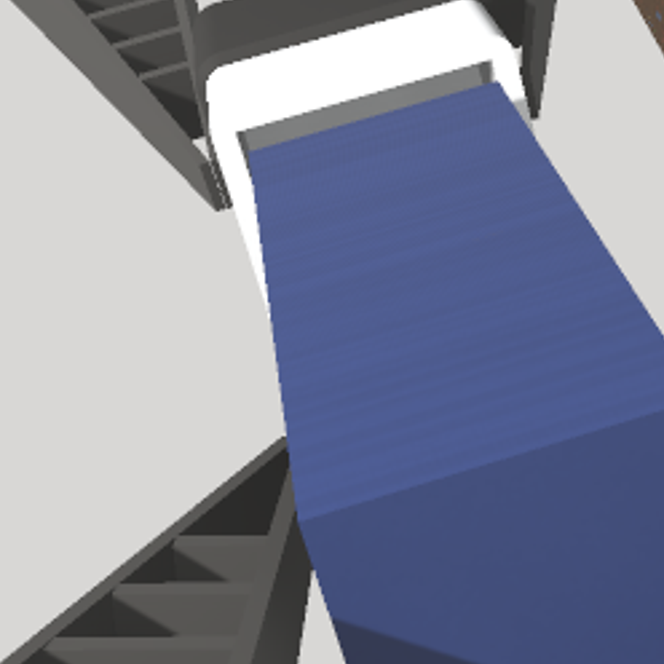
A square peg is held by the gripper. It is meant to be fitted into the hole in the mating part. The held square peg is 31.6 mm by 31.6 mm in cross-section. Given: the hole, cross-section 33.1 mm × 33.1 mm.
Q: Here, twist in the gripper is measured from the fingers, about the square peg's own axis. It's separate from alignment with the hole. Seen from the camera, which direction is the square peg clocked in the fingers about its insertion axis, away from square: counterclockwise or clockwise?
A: counterclockwise
